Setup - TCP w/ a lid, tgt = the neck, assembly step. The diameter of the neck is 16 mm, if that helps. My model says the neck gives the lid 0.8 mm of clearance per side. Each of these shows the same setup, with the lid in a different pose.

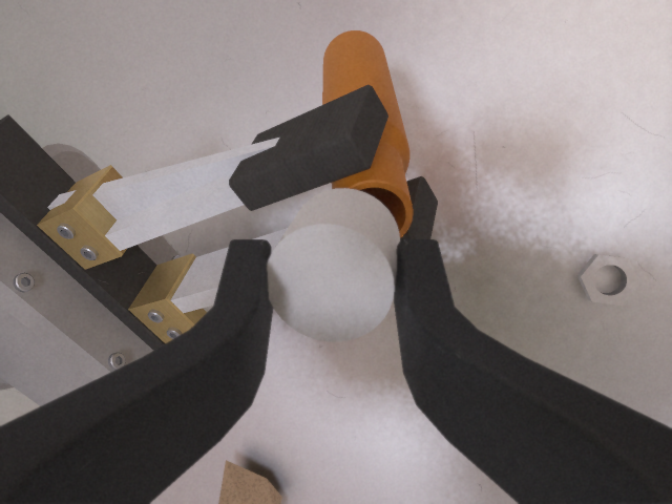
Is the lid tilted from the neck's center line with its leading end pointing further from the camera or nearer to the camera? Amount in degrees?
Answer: Further, 14 degrees
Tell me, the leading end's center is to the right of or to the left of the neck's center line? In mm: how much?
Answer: Left, 5.6 mm
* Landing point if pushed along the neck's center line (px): [344, 217]
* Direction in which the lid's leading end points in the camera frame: [0.15, -0.39, 0.91]
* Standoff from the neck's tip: 8.1 mm

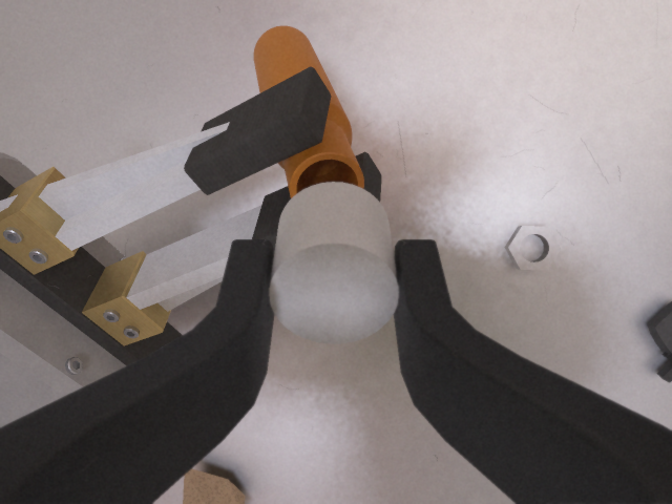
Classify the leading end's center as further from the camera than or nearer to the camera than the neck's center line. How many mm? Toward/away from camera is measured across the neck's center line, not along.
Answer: Nearer, 1.3 mm
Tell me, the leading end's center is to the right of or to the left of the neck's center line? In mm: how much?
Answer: Left, 1.3 mm
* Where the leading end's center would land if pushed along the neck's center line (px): [319, 184]
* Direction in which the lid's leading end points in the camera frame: [0.00, -0.59, 0.81]
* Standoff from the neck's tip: 18.0 mm
